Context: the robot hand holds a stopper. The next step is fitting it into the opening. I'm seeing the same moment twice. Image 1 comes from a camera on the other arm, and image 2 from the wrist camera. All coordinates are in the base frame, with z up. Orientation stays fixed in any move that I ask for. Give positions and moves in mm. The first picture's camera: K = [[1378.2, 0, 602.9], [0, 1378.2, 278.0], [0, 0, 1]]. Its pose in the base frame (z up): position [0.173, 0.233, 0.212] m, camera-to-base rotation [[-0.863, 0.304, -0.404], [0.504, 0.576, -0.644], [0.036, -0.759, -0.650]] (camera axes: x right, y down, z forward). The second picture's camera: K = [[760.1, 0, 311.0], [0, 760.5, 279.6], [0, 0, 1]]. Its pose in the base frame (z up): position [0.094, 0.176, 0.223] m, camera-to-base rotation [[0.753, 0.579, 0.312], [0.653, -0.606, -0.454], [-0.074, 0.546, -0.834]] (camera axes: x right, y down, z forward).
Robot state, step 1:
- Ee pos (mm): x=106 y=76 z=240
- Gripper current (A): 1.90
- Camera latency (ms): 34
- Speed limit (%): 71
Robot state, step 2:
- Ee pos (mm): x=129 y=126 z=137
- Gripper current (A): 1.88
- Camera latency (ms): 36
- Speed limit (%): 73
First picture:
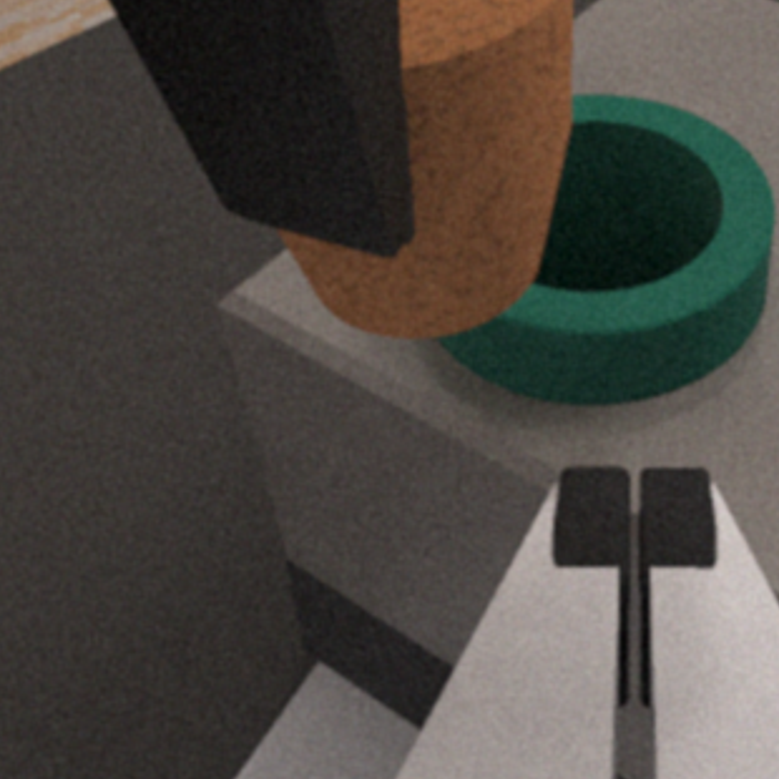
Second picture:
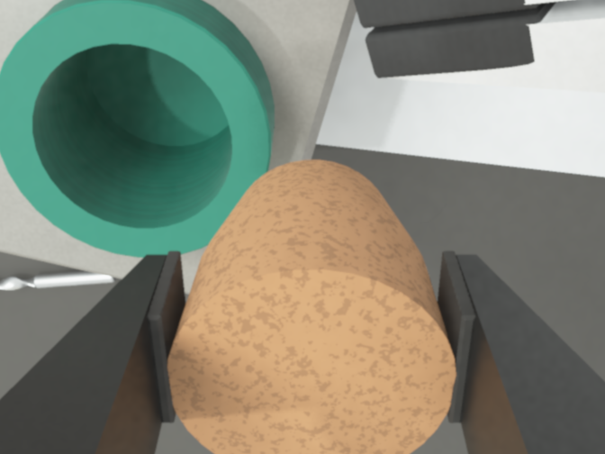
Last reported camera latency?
36 ms
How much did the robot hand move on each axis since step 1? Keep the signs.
x=23 y=50 z=-103
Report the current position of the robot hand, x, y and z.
x=129 y=126 z=137
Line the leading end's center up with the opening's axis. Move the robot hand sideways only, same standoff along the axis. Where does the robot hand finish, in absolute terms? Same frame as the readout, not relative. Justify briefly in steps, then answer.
Now at x=129 y=126 z=137
Move by x=-29 y=-14 z=2
x: 129 - 29 = 100
y: 126 - 14 = 112
z: 137 + 2 = 139
So: x=100 y=112 z=139
